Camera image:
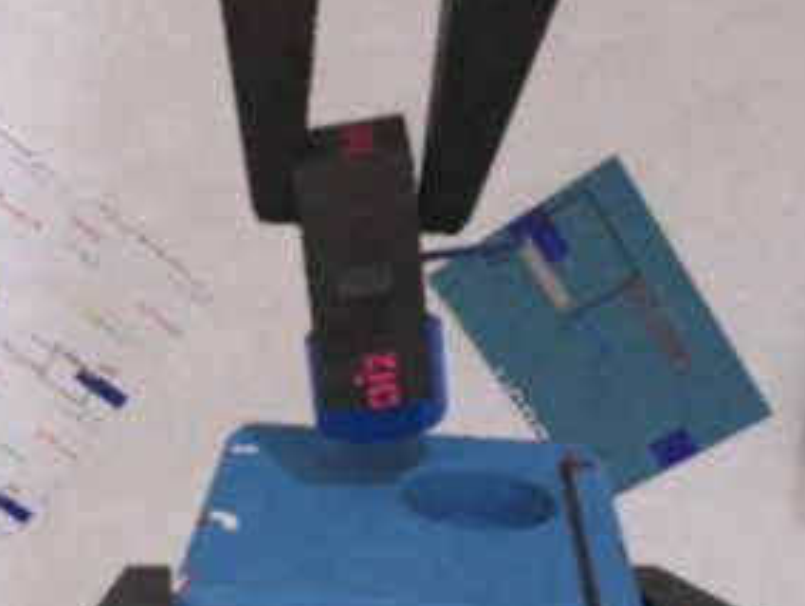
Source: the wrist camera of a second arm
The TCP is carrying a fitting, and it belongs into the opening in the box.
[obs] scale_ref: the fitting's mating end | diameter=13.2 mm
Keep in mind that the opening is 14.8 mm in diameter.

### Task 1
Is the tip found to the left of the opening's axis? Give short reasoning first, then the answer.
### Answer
Tip at (381, 418), opening at (477, 494)
Gap along the axis ≈ 4.8 mm
Pushed straight in, it lands at (377, 462)
Its miss has a component of 102.4 px to the left
Scale that way ≈ 10.32 px/mm
Offset = 102.4 / 10.32 = 9.9 mm
So: yes
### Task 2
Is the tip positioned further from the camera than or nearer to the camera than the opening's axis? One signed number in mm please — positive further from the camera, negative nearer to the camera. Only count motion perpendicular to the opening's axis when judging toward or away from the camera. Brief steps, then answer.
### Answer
Tip at (381, 418), opening at (477, 494)
Gap along the axis ≈ 4.8 mm
Pushed straight in, it lands at (377, 462)
Its miss has a component of 22.5 px further from the camera
Scale that way ≈ 4.09 px/mm
Offset = 22.5 / 4.09 = 5.5 mm
So: +5.5
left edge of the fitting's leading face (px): (319, 423)
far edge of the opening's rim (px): (478, 463)
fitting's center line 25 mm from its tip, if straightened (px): (403, 160)
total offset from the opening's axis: 11.3 mm
